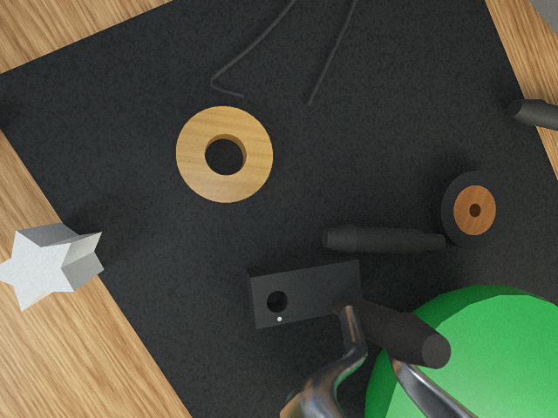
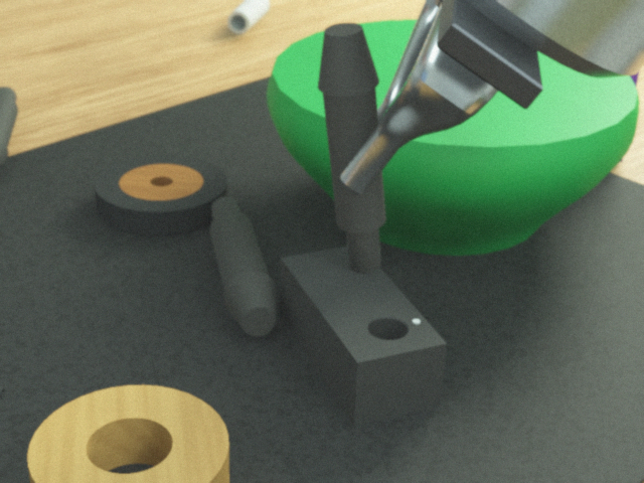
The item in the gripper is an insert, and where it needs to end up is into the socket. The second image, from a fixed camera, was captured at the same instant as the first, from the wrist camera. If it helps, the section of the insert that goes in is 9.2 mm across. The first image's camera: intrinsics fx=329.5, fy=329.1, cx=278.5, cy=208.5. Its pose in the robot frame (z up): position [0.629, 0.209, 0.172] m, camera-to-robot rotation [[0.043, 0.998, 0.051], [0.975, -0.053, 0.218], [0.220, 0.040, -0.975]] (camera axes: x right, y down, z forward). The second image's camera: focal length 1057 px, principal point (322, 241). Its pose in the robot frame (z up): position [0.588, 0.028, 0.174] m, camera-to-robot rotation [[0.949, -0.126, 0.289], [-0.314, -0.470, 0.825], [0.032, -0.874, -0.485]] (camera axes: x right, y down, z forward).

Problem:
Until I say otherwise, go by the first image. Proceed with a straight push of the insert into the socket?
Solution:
Not yet. Tilt the insert's rear end 8 deg toward the bottom of the picture, pivoting on its tip. Shift the insert 31 mm left and 4 mm toward the top of the picture. Then push it straight in.
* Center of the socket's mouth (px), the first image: (277, 301)
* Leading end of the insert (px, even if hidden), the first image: (339, 305)
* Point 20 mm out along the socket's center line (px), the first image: (287, 316)
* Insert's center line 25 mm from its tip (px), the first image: (362, 316)
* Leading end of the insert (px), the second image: (365, 265)
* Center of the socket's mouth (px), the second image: (387, 328)
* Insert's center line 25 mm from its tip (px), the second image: (358, 188)
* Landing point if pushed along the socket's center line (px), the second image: (365, 267)
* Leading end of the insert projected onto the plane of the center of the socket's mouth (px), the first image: (338, 305)

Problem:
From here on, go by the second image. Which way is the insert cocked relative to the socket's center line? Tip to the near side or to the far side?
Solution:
Far side
